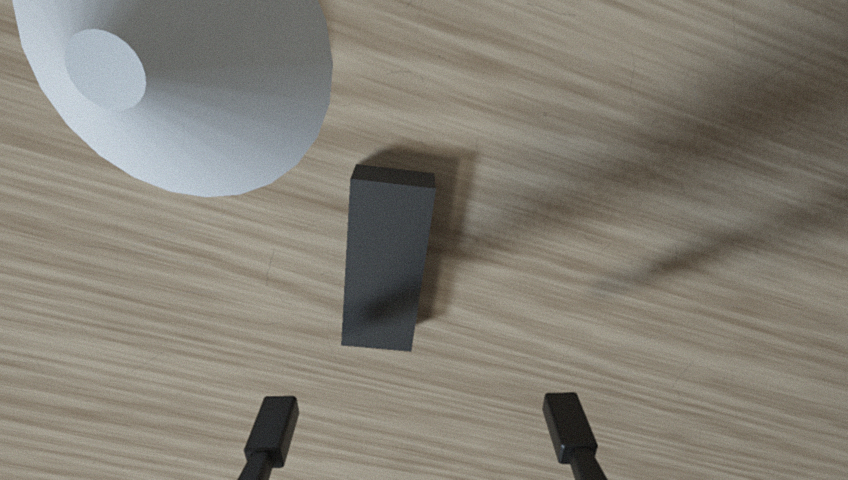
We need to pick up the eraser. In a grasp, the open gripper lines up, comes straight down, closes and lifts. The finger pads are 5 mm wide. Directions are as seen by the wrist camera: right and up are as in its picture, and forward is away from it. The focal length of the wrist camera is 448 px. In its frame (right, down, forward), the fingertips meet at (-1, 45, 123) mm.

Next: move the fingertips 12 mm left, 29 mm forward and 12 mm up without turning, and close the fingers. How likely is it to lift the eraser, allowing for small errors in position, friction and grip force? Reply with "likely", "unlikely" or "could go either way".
could go either way
